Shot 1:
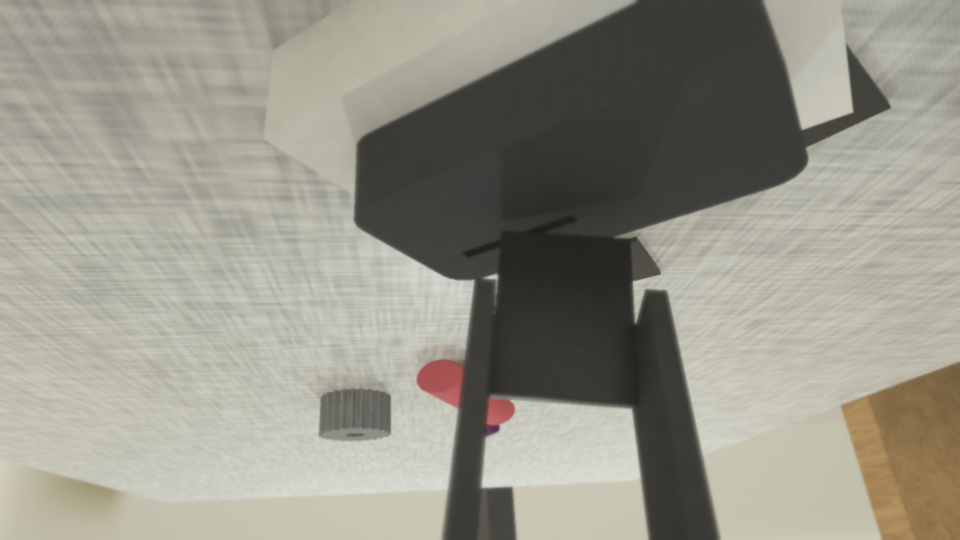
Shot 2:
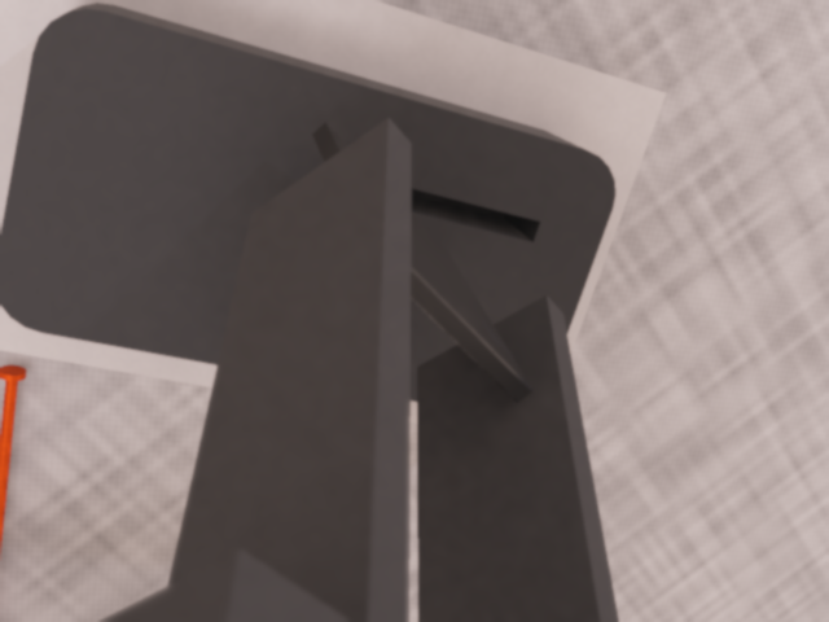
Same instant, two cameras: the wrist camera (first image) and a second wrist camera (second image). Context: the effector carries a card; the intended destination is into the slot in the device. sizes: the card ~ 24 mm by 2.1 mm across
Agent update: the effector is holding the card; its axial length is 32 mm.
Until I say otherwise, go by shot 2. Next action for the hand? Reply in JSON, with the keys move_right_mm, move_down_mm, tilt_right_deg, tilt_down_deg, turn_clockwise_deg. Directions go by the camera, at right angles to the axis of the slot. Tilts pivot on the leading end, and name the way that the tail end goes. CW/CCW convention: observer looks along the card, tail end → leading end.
{"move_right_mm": 9.3, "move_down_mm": 3.1, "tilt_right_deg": -1, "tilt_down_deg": -9, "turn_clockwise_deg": -32}
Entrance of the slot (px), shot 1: x=517, y=237
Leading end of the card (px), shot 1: x=564, y=236
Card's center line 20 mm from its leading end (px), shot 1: x=563, y=333
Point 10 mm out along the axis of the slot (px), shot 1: x=521, y=284
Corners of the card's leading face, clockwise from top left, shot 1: x=501, y=229, x=630, y=237, x=628, y=243, x=500, y=236
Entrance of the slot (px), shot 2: x=450, y=210
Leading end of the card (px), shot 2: x=383, y=196
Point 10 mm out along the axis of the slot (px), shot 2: x=472, y=230
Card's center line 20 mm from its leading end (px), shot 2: x=424, y=269
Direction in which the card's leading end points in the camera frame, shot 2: [-0.24, -0.49, 0.84]
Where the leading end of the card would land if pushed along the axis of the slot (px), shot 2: x=379, y=190
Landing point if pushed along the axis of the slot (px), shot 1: x=563, y=222
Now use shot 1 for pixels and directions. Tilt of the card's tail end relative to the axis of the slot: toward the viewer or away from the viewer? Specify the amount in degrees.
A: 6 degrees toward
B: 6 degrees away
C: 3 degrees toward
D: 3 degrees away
A
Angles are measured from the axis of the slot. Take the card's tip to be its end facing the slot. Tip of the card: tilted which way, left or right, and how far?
7° to the right
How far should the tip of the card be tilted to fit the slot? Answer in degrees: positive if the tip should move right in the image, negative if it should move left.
-7°
